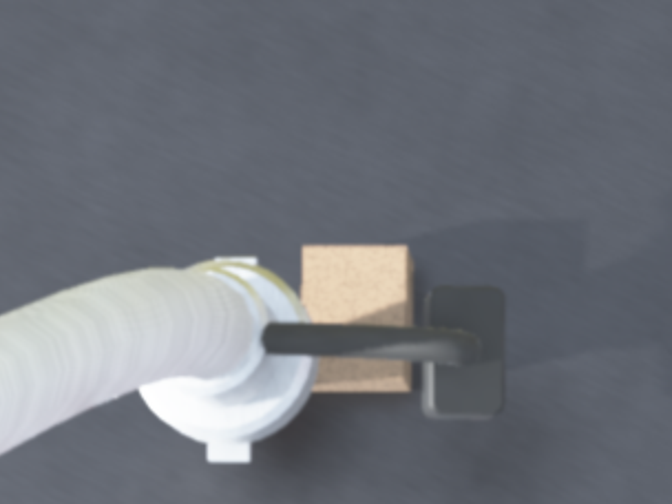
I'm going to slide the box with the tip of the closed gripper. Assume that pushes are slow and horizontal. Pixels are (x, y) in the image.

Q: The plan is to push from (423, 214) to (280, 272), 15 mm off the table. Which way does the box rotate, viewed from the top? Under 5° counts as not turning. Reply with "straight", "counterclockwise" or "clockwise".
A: counterclockwise

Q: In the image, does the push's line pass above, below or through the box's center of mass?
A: Above it
